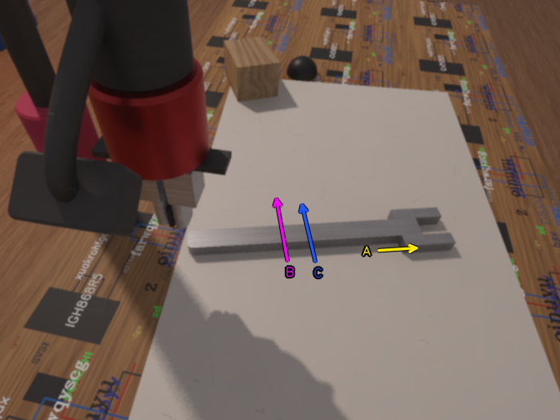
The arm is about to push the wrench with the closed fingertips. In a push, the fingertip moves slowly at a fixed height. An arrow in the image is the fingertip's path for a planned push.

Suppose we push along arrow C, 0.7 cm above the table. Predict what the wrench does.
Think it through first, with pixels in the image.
The push goes from [315, 261] to [302, 205].
In the image, it goes mostly up.
The center of mass is at [330, 234].
The push's line passes left of the center of mass.
Pushing up, left of the center of mass, turns it clockwise.
Answer: It slides, and turns clockwise by about 30° (seen from above).
